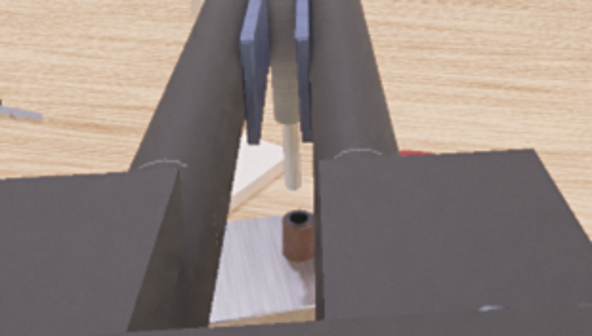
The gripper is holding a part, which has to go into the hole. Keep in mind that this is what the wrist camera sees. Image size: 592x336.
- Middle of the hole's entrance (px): (298, 218)
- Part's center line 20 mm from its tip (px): (289, 108)
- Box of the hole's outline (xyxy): [288, 212, 308, 224]
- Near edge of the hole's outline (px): (298, 224)
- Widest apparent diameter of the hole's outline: 20 px
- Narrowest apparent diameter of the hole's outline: 12 px
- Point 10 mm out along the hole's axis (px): (299, 179)
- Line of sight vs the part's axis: 58 deg
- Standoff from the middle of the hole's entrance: 8 mm
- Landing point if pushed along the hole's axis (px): (293, 217)
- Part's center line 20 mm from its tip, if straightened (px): (294, 107)

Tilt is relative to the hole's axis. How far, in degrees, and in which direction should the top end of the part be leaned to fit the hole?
3° to the right
